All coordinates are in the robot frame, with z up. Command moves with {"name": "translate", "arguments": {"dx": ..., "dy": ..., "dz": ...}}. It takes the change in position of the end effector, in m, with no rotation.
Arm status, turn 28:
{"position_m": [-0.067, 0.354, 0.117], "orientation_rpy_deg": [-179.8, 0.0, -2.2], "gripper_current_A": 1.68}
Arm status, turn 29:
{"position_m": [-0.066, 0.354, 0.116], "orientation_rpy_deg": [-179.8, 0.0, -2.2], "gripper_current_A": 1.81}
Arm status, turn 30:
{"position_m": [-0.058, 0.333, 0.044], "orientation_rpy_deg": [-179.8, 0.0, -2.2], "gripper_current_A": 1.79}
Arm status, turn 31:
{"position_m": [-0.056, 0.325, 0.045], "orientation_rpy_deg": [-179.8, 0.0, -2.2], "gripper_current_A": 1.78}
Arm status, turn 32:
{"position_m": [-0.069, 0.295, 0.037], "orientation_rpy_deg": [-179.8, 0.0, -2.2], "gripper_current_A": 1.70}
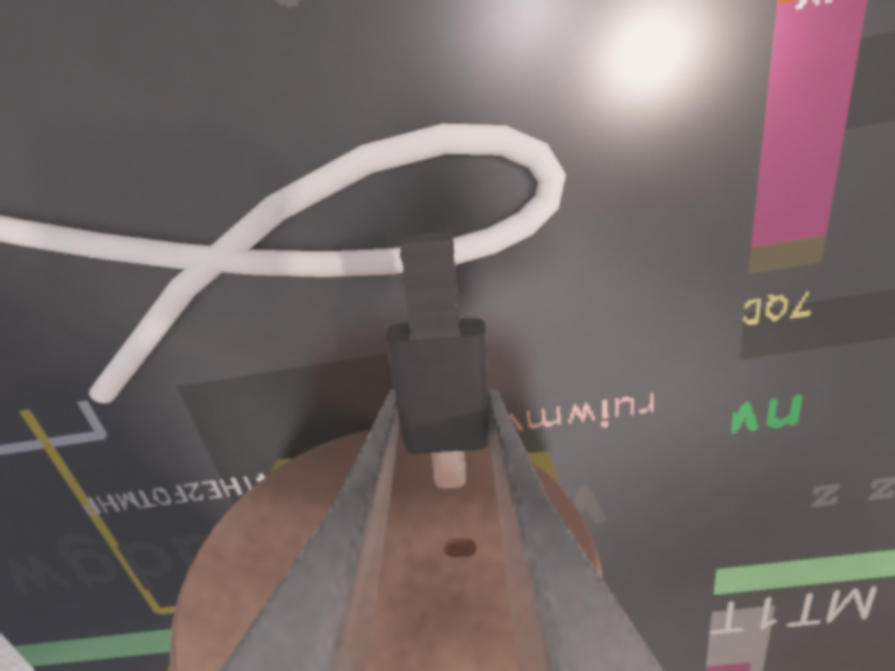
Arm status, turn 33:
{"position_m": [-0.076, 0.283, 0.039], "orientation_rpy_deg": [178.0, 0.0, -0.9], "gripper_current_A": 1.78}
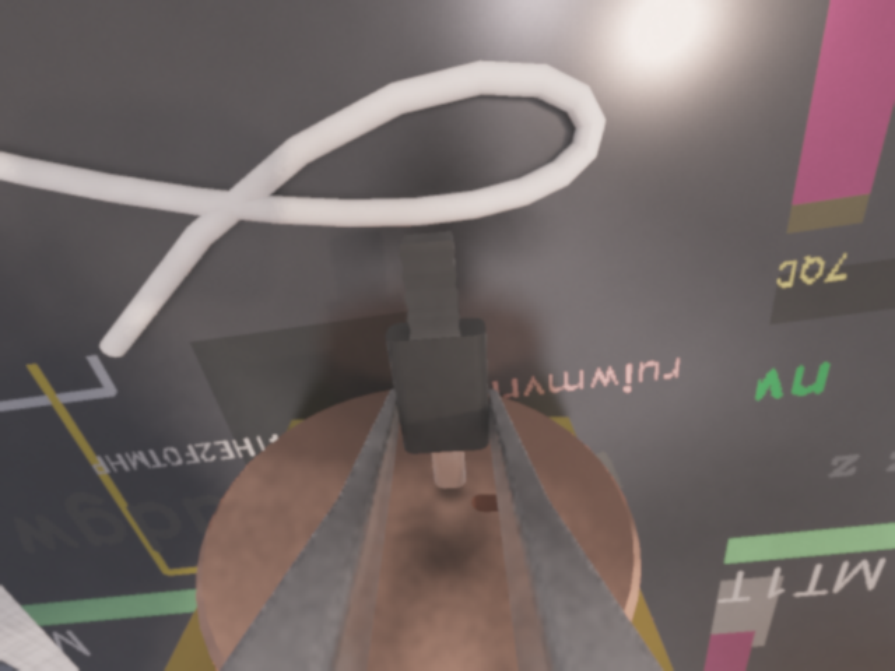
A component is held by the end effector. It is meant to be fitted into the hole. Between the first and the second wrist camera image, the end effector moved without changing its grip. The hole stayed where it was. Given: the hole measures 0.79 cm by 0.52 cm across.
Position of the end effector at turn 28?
[-0.067, 0.354, 0.117]
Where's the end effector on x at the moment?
-0.076
